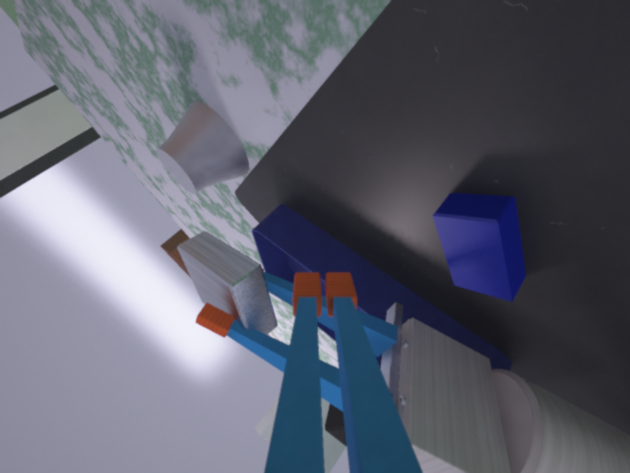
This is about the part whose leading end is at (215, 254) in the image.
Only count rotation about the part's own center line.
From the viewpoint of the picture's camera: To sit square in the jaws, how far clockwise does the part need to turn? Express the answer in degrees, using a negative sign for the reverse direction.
-28
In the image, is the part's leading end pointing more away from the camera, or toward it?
Toward
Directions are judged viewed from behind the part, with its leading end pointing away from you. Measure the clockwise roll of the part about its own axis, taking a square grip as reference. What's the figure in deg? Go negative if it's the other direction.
-28
